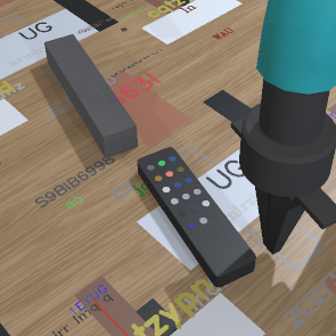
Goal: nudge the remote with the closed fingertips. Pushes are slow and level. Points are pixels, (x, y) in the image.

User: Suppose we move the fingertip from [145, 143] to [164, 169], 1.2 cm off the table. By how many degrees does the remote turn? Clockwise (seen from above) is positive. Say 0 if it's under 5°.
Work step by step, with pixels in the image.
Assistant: In the image, it goes mostly down.
The center of mass is at [192, 211].
The push's line passes through the center of mass.
Pushing down, through the center of mass, slides it with almost no turn.
Answer: 0
